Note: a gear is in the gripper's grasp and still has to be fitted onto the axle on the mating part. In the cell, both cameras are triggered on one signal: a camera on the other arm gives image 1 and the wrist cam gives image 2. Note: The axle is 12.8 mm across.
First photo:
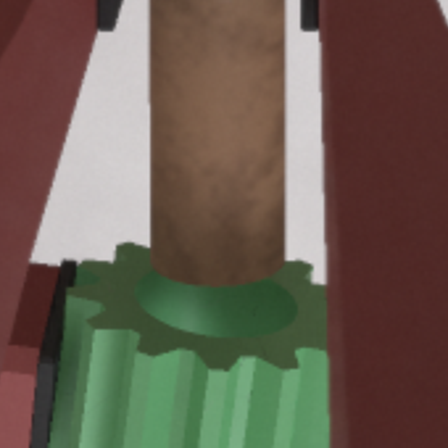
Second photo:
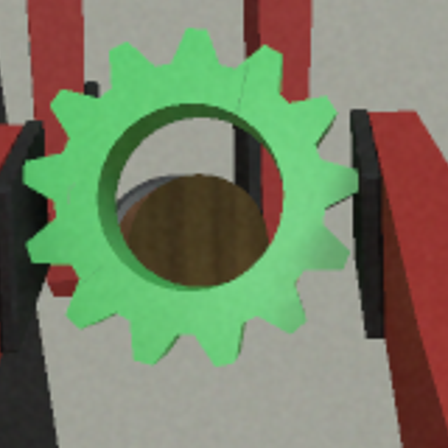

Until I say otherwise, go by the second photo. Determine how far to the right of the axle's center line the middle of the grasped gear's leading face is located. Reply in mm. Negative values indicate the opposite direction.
0
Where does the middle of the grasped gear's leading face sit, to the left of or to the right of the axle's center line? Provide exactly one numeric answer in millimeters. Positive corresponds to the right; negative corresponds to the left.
0
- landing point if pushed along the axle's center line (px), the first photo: (216, 274)
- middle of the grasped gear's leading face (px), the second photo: (200, 201)
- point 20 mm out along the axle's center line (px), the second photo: (221, 240)
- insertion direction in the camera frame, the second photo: [-0.16, 0.17, 0.97]
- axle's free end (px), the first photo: (218, 258)
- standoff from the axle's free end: 2 mm
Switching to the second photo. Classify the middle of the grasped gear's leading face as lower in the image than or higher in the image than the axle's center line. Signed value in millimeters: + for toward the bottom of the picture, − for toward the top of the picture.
-4
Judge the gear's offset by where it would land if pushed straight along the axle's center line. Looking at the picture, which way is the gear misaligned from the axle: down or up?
Up
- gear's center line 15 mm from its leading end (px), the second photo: (192, 197)
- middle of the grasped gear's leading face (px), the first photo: (216, 299)
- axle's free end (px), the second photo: (199, 244)
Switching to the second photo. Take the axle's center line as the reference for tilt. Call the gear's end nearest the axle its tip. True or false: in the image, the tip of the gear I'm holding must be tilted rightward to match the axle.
False
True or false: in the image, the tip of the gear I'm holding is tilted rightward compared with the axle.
True
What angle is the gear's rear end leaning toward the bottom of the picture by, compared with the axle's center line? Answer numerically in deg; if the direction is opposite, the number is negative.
1
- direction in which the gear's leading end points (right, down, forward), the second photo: [-0.03, 0.16, 0.99]
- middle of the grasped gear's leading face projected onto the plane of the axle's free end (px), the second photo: (198, 202)
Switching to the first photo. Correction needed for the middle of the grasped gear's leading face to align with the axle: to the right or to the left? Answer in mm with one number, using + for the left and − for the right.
0
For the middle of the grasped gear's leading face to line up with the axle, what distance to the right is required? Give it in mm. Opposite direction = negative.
0
